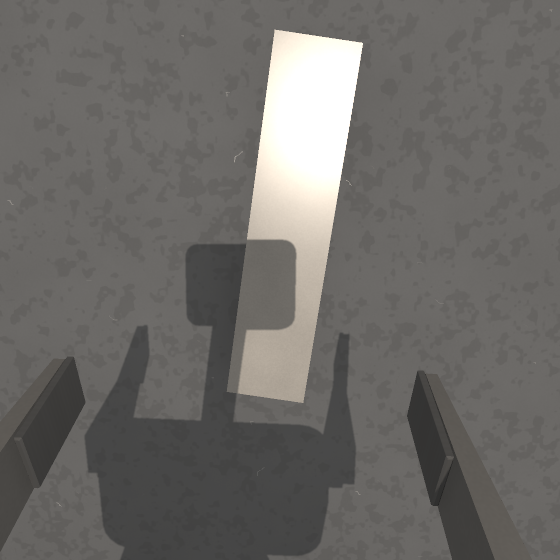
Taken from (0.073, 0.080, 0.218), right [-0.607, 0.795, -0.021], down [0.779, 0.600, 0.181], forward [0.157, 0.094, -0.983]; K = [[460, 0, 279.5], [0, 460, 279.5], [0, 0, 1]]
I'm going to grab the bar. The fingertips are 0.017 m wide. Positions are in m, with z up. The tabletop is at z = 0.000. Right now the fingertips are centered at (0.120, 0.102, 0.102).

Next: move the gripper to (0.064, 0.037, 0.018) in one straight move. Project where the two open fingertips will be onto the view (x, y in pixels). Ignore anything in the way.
(113, 109) and (326, 116)

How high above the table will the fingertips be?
0.018 m

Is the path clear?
No.
